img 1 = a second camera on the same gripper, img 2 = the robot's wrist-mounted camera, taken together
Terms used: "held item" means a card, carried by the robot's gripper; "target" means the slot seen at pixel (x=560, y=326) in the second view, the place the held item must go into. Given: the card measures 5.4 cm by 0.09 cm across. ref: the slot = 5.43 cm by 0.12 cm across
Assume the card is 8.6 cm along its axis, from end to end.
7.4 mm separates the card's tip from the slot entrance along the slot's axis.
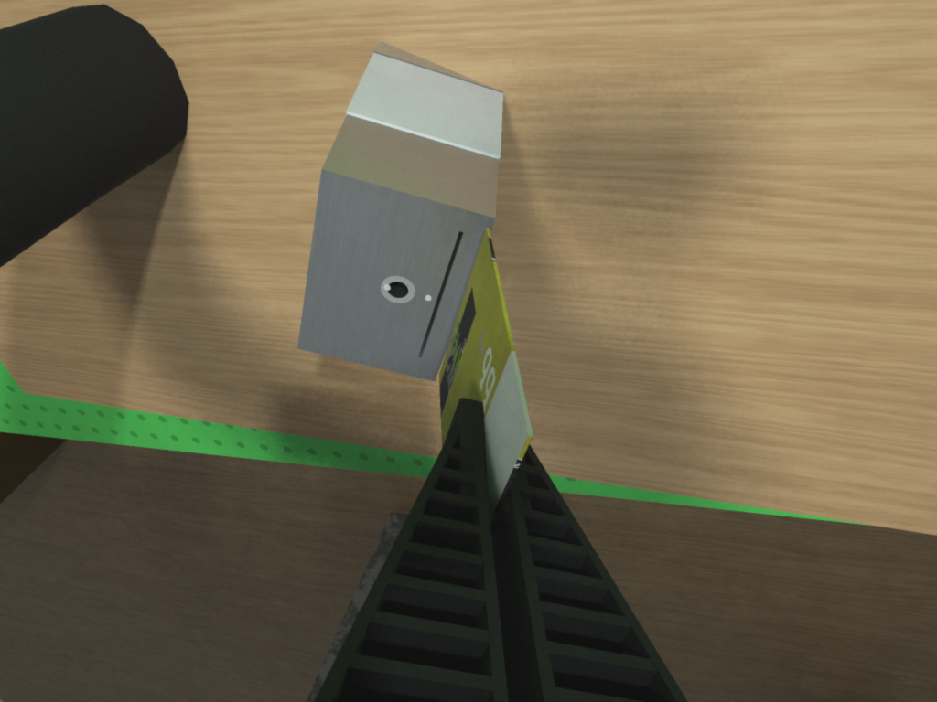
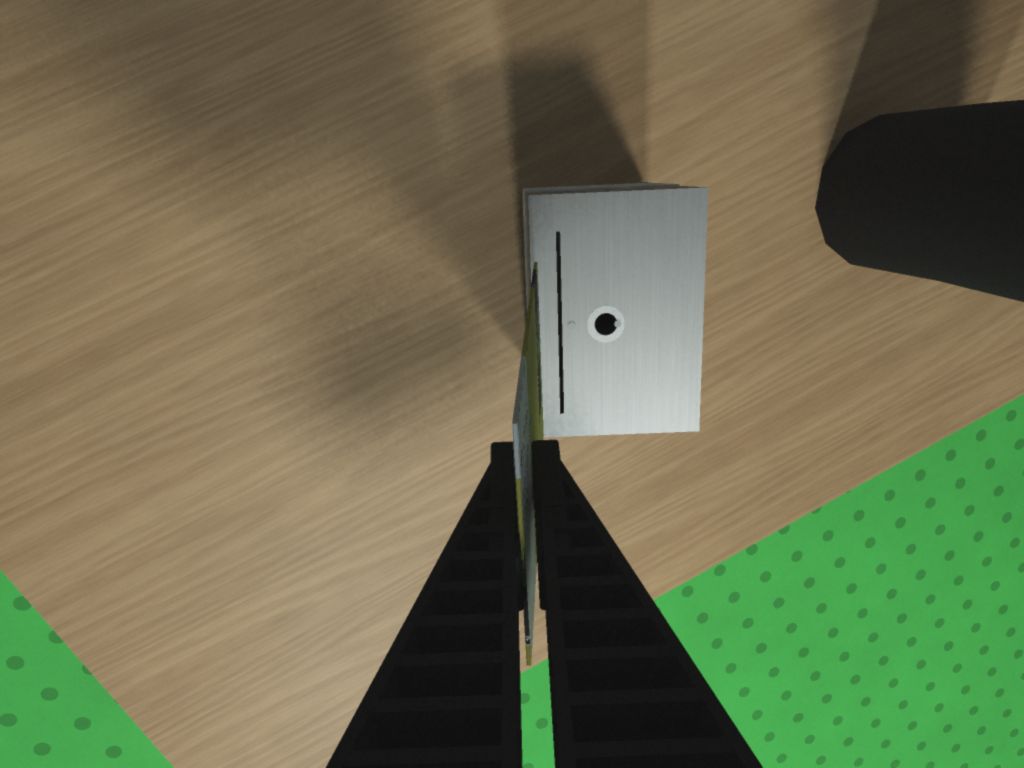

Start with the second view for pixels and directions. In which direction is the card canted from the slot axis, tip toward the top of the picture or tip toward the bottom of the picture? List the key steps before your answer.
Tip at x=539, y=353
50 mm back along its center line: x=531, y=447
If it were straight, that would be at x=547, y=410
The difference has a component of 38.0 px toward the bottom of the picture
At about 4.3 px/mm, that's 38.0 / 4.3 = 8.8 mm
Its rear end leans asin(8.8 / 50) = 10° that way, so its tip points toward the top of the picture
So: Up
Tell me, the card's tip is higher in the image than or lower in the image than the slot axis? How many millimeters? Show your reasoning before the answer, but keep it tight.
Tip at x=539, y=353, slot at x=560, y=326
Gap along the axis ≈ 7.4 mm
Pushed straight in, it lands at x=538, y=347
Its miss has a component of 21.3 px toward the bottom of the picture
Scale that way ≈ 3.32 px/mm
Offset = 21.3 / 3.32 = 6.4 mm
So: Lower, 6.4 mm
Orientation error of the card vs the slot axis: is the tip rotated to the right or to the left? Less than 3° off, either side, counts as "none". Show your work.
Tip at x=539, y=353
50 mm back along its center line: x=531, y=447
If it were straight, that would be at x=547, y=410
The difference has a component of 15.4 px to the left
At about 4.58 px/mm, that's 15.4 / 4.58 = 3.4 mm
Its rear end leans asin(3.4 / 50) = 4° that way, so its tip points to the right
So: Right
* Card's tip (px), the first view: x=462, y=306
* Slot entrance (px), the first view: x=438, y=300
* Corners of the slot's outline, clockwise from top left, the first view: x=458, y=234, x=462, y=235, x=422, y=355, x=418, y=354
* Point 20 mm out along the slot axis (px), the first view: x=432, y=343
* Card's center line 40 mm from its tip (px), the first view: x=470, y=388
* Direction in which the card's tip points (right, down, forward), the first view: [-0.06, -0.58, 0.81]
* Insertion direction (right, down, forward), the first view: [0.06, -0.69, 0.72]
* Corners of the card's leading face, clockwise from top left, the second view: x=534, y=266, x=537, y=266, x=543, y=430, x=540, y=430
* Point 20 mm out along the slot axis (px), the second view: x=565, y=341
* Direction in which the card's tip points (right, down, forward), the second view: [0.07, -0.45, 0.89]
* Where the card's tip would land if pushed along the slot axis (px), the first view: x=463, y=291
